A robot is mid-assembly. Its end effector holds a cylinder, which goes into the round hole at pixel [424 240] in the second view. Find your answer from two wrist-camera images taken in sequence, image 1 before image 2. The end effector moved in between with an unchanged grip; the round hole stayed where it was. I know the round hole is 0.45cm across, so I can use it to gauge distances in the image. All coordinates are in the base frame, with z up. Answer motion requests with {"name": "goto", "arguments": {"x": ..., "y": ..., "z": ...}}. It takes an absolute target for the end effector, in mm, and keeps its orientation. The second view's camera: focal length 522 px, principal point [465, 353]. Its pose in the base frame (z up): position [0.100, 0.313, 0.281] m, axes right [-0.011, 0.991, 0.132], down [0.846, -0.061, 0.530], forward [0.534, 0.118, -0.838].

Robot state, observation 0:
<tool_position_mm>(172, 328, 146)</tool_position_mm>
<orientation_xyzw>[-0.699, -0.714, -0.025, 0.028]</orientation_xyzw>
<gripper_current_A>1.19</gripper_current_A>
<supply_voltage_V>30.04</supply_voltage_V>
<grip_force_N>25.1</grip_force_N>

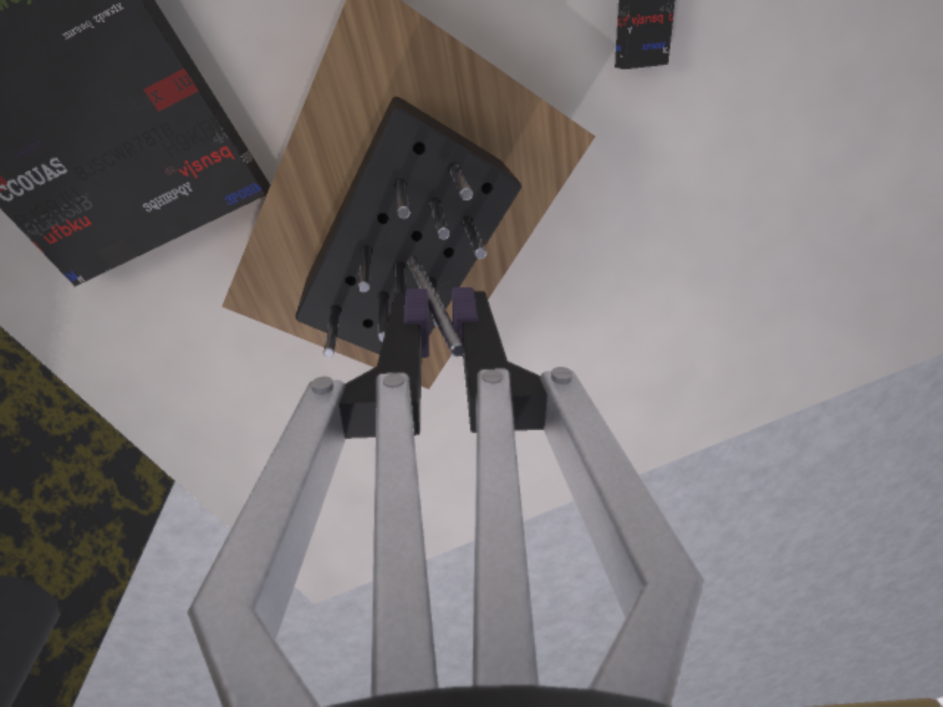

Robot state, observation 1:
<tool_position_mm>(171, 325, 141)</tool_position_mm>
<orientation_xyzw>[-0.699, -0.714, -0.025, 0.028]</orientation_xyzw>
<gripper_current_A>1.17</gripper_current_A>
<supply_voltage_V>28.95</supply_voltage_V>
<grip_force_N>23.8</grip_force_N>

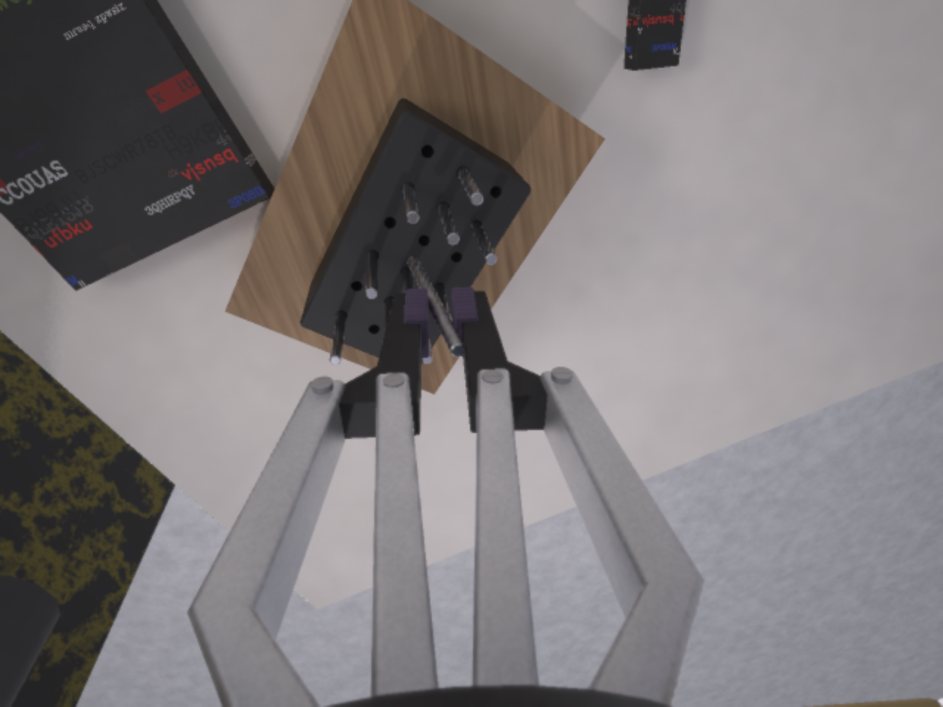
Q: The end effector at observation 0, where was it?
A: (172, 328, 146)
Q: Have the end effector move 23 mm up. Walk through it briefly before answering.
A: Now at (171, 325, 141)
Move by (0, 0, 23)
x: 171 + 0 = 171
y: 325 + 0 = 325
z: 141 + 23 = 164
Answer: {"name": "goto", "arguments": {"x": 171, "y": 325, "z": 164}}
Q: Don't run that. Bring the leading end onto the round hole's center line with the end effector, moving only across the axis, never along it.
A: {"name": "goto", "arguments": {"x": 174, "y": 331, "z": 141}}
